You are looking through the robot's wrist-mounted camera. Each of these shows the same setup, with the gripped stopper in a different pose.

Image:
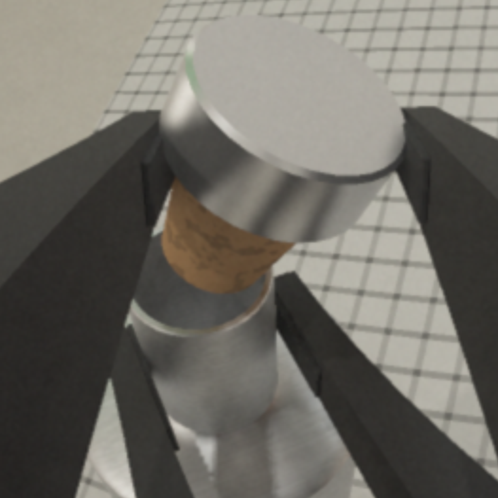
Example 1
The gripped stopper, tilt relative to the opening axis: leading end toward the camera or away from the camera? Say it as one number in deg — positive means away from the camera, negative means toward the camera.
+6

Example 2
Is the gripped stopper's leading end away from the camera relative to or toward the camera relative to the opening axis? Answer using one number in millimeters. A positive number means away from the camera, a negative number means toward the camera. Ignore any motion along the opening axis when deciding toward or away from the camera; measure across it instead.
+1.2
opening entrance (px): [196, 272]
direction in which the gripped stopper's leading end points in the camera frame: [-0.40, 0.71, 0.58]

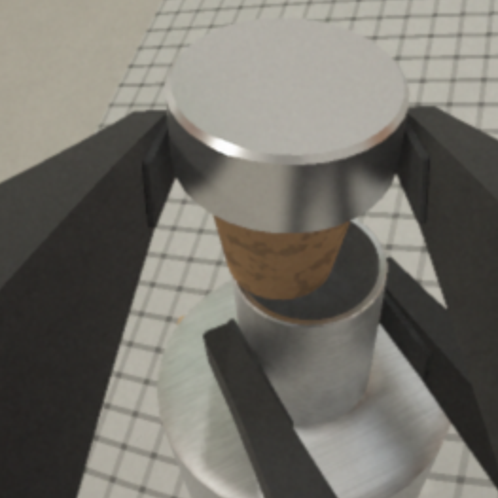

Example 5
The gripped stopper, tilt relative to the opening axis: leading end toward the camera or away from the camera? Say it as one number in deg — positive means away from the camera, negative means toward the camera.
-1

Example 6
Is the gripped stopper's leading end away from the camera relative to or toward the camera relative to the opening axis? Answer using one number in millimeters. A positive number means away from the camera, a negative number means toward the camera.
+0.7
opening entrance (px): [309, 261]
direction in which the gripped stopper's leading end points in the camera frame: [-0.04, 0.79, 0.61]

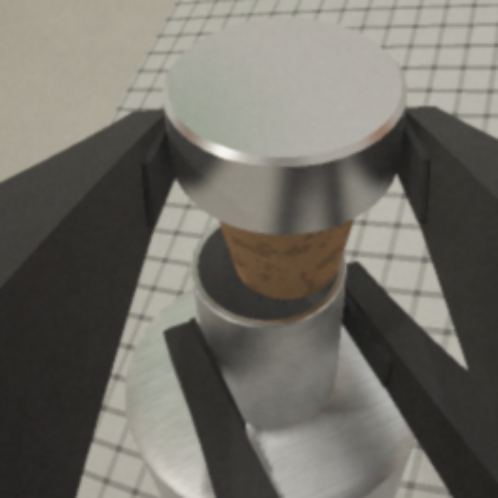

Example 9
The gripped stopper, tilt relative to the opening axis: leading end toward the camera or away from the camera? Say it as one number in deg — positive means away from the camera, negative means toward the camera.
0

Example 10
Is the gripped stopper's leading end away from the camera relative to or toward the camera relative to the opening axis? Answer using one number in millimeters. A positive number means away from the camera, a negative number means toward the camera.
+1.3
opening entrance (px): [267, 262]
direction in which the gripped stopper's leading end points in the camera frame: [0.00, 0.78, 0.62]

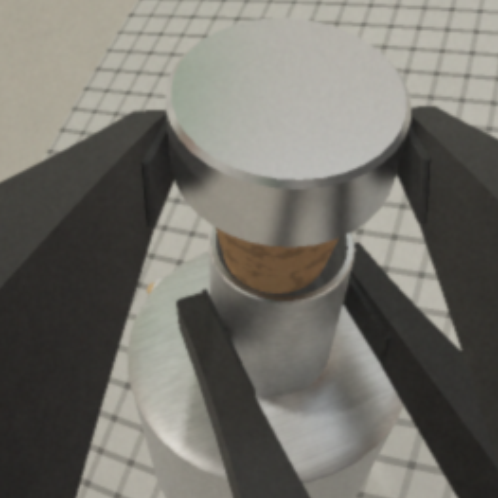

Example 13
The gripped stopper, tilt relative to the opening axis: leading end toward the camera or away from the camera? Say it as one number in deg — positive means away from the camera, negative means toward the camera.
+3

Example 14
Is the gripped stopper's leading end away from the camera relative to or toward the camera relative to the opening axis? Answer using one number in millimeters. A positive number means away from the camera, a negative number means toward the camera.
-5.6
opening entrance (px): [282, 241]
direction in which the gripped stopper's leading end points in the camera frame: [-0.07, 0.72, 0.69]

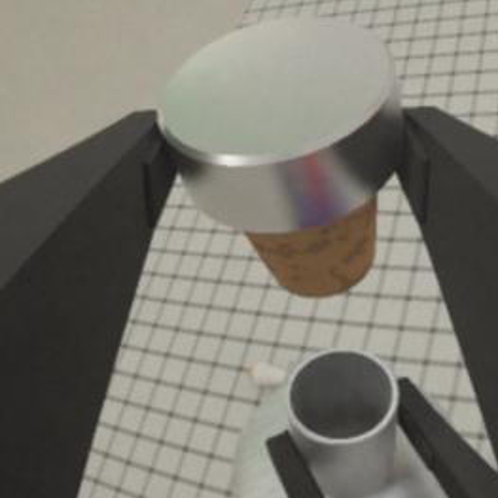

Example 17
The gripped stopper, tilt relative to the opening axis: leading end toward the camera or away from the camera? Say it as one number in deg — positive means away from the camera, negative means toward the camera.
-1

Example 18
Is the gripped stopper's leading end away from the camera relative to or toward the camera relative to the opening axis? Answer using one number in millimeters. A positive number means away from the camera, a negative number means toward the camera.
-3.9
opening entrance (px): [341, 393]
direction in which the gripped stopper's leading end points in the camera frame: [0.21, 0.78, 0.59]

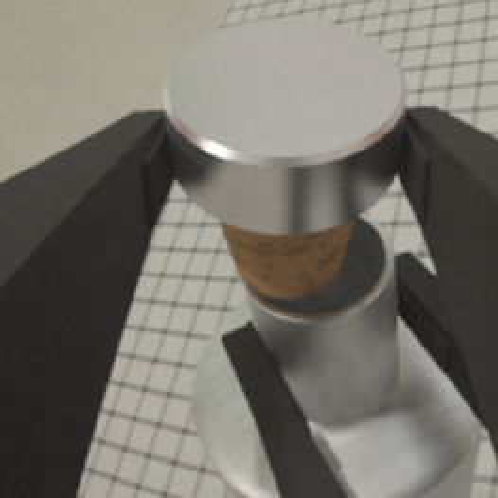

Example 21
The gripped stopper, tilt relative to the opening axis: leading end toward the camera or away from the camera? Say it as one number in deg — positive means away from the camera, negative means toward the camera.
+2
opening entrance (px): [316, 258]
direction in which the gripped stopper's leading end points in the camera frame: [0.00, 0.78, 0.62]

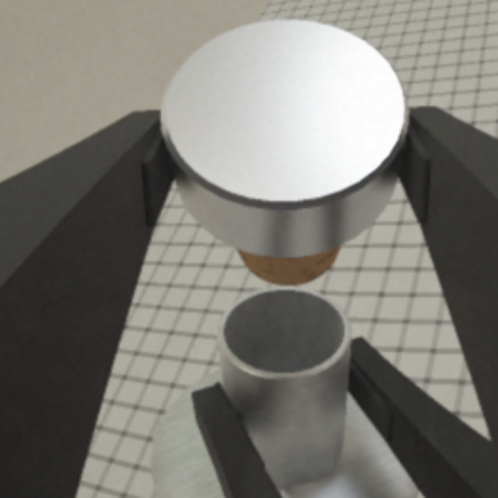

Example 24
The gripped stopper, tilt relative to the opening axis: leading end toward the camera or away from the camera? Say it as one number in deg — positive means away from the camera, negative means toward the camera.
+23

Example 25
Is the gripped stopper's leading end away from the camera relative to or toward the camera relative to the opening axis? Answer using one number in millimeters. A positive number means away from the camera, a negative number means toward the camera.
-2.6
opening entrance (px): [284, 328]
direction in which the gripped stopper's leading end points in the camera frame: [0.01, 0.64, 0.77]

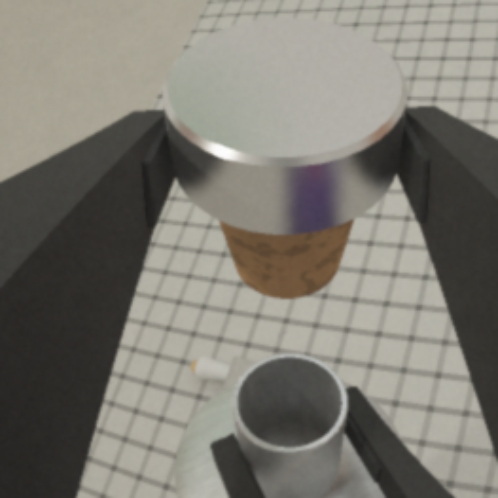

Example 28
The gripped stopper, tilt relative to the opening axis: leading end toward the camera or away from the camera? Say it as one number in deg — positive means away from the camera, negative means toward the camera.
0

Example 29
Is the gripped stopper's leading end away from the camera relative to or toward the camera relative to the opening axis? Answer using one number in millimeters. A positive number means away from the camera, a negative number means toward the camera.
0.0
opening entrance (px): [289, 400]
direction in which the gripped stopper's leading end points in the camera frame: [0.00, 0.78, 0.62]
